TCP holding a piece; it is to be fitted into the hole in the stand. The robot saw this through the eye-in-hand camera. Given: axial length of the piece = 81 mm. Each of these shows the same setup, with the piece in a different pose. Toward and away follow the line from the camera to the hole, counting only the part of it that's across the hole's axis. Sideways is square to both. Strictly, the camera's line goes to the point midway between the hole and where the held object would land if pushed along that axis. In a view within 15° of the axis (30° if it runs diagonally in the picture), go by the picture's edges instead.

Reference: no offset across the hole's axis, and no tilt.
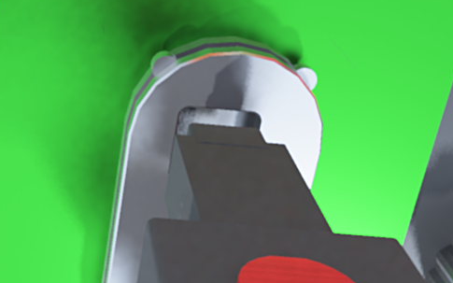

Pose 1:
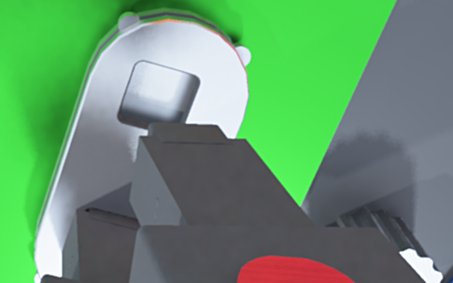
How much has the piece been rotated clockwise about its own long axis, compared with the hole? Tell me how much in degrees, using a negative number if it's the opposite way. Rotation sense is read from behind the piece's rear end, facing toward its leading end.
-11

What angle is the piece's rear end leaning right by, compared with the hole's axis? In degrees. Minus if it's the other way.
8

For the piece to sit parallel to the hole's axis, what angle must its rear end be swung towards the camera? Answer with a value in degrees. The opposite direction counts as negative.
3

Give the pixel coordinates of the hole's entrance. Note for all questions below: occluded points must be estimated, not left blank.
[158, 99]

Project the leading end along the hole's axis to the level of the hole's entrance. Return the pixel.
[156, 78]

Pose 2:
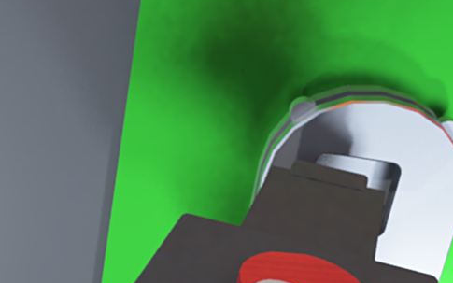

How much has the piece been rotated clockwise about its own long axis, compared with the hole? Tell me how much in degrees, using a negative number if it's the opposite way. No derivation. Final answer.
0

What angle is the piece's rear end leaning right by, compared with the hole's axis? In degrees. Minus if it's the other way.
-11

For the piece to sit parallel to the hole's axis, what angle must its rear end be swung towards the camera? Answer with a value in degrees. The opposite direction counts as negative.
-9

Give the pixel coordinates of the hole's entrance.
[350, 195]

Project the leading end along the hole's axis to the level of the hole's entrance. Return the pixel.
[321, 191]

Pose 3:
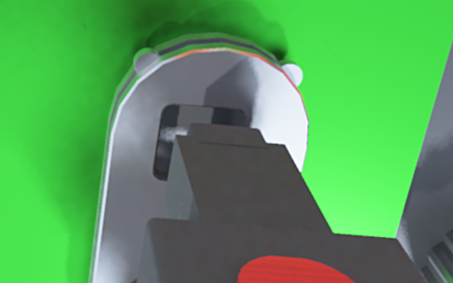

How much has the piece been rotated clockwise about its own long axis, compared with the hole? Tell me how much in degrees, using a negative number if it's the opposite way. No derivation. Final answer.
1

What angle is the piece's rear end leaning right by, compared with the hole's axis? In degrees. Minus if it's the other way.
0

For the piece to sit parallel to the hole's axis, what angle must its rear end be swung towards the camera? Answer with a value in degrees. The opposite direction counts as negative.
0

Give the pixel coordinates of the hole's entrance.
[198, 145]

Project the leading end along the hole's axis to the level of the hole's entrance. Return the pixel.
[216, 152]

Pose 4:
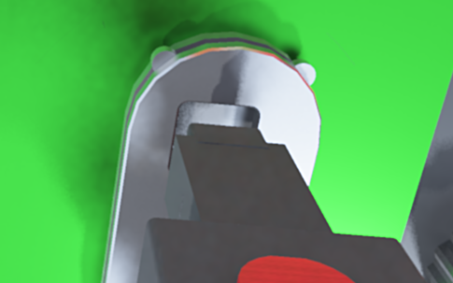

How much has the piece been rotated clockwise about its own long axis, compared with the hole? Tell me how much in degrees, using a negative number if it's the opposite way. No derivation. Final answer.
0

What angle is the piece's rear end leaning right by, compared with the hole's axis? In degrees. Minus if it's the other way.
0

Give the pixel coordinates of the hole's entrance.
[213, 141]

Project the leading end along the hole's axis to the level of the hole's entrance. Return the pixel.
[213, 143]

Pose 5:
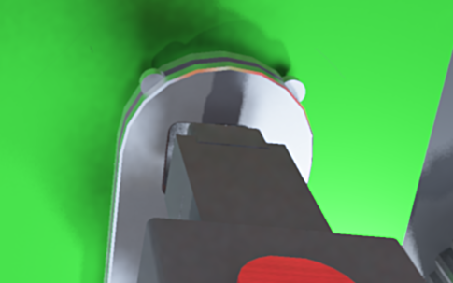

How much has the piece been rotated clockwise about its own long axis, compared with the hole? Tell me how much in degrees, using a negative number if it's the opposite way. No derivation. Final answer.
2

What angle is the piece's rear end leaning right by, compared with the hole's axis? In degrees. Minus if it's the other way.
0

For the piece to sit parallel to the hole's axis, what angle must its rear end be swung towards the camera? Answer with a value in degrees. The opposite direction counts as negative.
0

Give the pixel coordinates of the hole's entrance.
[206, 161]

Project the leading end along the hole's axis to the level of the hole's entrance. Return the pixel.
[214, 147]

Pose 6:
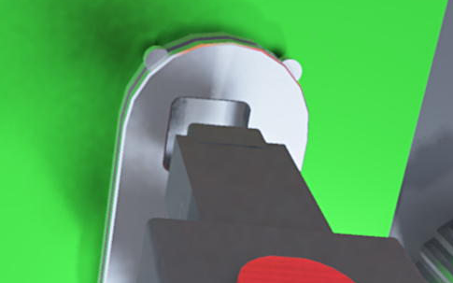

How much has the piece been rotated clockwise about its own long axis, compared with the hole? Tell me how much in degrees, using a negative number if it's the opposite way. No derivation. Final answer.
0

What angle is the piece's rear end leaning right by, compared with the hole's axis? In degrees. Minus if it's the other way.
-4

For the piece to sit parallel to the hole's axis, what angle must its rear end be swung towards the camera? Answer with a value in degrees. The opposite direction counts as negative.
3

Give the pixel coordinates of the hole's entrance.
[206, 137]

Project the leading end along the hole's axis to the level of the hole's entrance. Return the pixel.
[206, 137]

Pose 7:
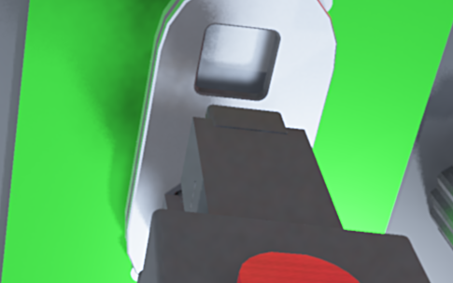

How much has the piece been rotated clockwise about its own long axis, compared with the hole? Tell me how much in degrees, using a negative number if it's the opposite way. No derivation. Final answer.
-1

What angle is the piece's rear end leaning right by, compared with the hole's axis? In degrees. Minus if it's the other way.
-4

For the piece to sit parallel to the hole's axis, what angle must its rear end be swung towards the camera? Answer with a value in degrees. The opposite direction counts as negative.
1

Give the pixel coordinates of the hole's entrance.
[236, 62]

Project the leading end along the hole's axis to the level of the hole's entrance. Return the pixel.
[215, 84]
